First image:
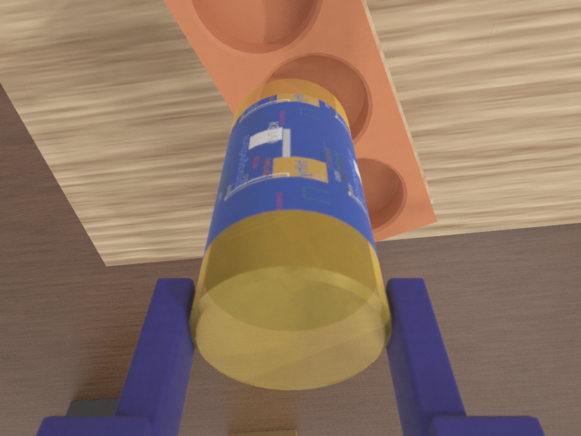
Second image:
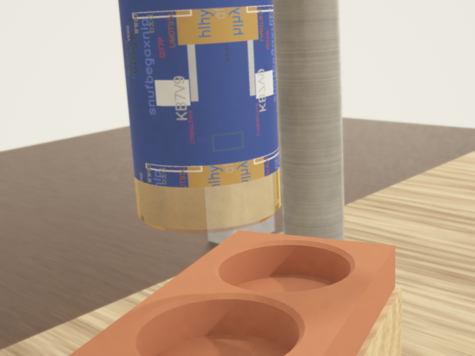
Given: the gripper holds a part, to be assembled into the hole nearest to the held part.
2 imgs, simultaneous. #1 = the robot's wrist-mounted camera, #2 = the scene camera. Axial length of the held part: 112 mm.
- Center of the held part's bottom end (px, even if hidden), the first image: (290, 133)
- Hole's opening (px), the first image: (313, 112)
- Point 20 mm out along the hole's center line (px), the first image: (315, 129)
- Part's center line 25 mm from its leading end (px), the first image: (290, 162)
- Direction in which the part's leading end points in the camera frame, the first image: [0.00, -0.64, 0.77]
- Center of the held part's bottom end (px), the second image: (209, 211)
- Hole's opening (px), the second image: (217, 328)
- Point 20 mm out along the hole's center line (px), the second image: (214, 278)
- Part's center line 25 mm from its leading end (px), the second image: (205, 147)
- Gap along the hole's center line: 40.3 mm
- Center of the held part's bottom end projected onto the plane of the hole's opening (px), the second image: (216, 310)
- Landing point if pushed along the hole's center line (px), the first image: (290, 96)
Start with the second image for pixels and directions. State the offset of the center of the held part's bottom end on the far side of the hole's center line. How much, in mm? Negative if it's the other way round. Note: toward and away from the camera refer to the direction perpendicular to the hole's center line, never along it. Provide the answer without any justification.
+15.7
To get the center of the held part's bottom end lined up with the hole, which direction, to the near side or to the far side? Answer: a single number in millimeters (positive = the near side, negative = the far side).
+15.7
